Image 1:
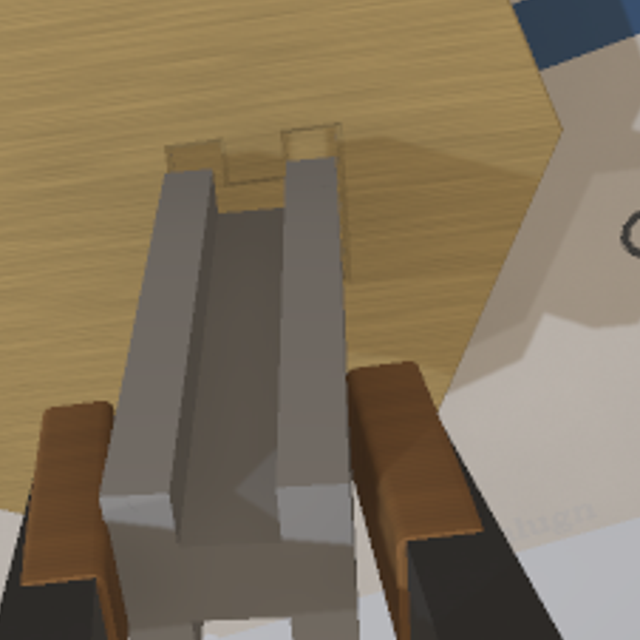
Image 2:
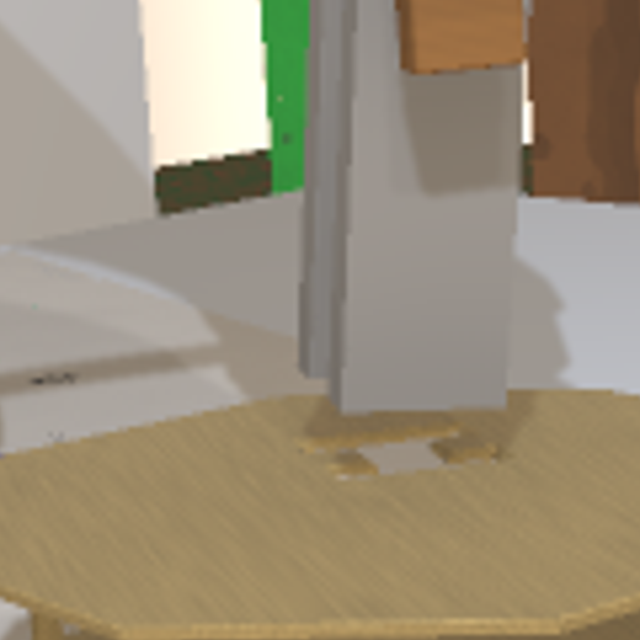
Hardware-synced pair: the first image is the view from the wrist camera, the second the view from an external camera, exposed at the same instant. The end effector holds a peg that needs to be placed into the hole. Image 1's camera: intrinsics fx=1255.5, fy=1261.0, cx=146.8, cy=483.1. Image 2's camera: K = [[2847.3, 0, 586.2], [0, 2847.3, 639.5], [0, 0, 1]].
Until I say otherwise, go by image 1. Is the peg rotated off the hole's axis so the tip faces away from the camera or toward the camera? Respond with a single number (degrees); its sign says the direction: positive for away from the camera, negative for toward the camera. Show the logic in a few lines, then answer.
If it were straight, the peg would be seen about 23° from end-on
It's seen about 28° from end-on
Its tail end leans 28 - 23 = 5° away from the camera, so its tip points toward the camera
Final answer: -5
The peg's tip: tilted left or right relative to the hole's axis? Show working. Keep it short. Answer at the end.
Tip at (257, 242)
50 mm back along its center line: (244, 433)
If it were straight, that would be at (277, 403)
The difference has a component of 36.2 px left
At about 8.14 px/mm, that's 36.2 / 8.14 = 4.4 mm
Its tail end leans asin(4.4 / 50) = 5° that way, so its tip points right
Final answer: Right
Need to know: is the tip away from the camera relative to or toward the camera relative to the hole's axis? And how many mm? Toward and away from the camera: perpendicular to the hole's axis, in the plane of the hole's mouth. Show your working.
Image 1: tip at (257, 242), hole at (260, 218)
Image 2: tip at (399, 386), hole at (403, 449)
Let g be the gap along the axis, d the offset away from image 1's camera, and s the offset to the right in image 1
s ≈ -1.1 mm
In image 1 it looks 3.5 mm out along the axis: 0.37 g + 0.93 d + 0.01 s = 3.5
In image 2 it looks 9.6 mm out along the axis: 0.97 g + 0.07 d + 0.22 s = 9.6
Solving: g = 10.2 mm, d = -0.3 mm
Final answer: Toward, 0.3 mm
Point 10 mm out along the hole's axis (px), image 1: (264, 242)
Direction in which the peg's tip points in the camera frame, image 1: [0.10, -0.62, 0.78]
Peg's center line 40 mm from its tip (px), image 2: (412, 125)
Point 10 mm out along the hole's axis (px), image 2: (399, 386)
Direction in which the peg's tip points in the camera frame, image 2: [-0.07, 0.93, 0.35]
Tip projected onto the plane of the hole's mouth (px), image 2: (403, 451)
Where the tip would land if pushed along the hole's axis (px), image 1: (254, 217)
